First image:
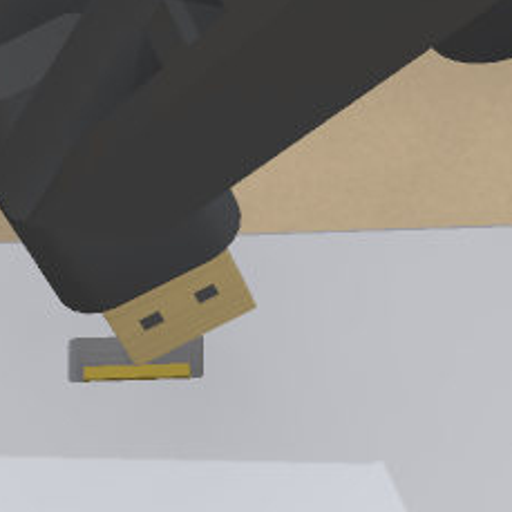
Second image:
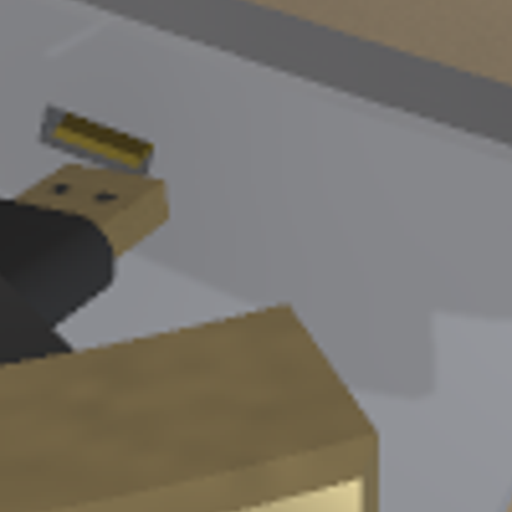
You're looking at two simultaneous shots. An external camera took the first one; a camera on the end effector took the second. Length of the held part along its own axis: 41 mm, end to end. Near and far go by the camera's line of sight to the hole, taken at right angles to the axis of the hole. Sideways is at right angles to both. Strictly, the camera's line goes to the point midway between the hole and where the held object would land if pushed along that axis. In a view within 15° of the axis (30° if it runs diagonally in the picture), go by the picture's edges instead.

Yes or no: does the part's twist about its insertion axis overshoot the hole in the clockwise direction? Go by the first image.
No
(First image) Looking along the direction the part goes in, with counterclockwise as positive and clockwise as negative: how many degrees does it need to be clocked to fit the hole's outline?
-20.3°
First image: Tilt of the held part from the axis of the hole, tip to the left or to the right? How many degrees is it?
14.0° right
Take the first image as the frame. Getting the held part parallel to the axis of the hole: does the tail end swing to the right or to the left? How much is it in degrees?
14.0° right
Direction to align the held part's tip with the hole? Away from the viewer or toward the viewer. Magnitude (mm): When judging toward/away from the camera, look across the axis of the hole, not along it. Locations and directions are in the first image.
0.7 mm away
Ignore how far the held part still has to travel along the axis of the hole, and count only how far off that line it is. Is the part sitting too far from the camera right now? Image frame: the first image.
No
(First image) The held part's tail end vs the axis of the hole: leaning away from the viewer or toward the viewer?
toward
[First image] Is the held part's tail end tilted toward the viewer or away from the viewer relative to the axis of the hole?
toward
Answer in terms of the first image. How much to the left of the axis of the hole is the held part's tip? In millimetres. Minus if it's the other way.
-5.1
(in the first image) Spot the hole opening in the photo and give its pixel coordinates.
[136, 358]
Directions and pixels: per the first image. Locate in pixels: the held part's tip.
[188, 320]
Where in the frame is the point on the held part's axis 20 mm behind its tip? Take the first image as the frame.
[119, 201]
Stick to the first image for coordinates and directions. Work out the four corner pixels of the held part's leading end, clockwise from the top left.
[120, 331], [240, 271], [258, 308], [137, 369]
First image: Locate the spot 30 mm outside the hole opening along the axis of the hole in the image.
[111, 154]
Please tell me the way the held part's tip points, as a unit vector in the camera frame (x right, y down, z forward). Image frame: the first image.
[0.26, 0.50, 0.83]
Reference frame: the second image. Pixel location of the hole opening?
[95, 143]
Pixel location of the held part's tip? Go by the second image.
[118, 190]
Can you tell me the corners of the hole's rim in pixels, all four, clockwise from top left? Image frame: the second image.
[46, 103], [155, 144], [144, 182], [37, 141]
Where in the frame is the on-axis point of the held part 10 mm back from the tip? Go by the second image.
[57, 232]
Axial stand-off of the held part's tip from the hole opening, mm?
6.2 mm
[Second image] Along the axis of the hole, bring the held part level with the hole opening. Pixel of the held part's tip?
[140, 162]
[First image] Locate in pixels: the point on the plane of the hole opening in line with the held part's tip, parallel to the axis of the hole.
[192, 358]
